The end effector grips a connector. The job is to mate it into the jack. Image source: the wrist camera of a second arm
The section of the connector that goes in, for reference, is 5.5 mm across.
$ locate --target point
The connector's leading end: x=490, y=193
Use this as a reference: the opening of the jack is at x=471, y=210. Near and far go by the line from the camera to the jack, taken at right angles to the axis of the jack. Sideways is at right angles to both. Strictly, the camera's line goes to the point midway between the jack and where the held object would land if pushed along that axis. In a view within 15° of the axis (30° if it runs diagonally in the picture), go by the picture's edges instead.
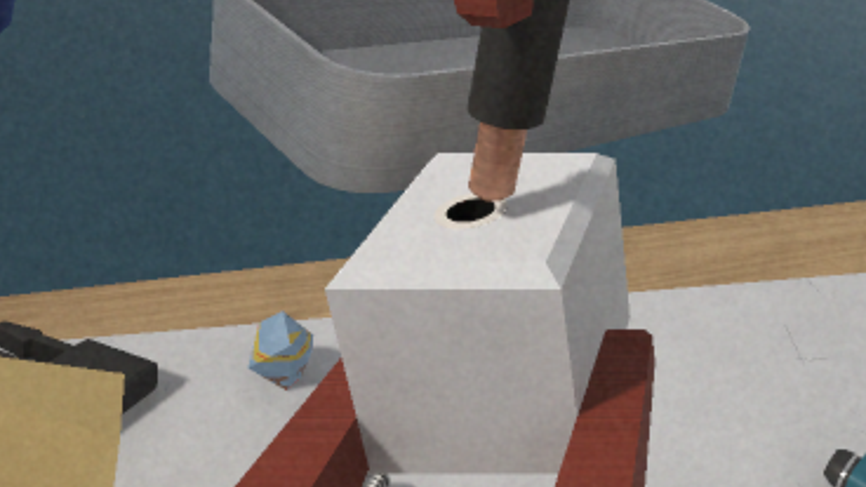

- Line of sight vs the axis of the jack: 61°
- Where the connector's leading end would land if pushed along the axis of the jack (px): x=493, y=215
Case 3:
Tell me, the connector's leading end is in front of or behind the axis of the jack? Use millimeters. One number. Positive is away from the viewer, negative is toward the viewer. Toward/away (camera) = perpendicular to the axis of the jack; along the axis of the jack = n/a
-2
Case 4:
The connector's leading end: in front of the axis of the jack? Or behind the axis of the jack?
In front
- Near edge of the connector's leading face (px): x=491, y=201
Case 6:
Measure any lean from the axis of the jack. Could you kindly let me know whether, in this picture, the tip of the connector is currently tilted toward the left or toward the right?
The tip is tilted toward the left.
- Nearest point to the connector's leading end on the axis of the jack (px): x=467, y=188
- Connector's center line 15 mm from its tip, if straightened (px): x=473, y=81
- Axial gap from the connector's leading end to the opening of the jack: 3 mm
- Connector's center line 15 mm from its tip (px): x=512, y=82
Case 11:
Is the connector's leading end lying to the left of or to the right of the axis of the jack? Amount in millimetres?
Right, 3 mm
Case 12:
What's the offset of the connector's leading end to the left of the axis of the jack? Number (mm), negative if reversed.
-3
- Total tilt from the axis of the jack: 17°
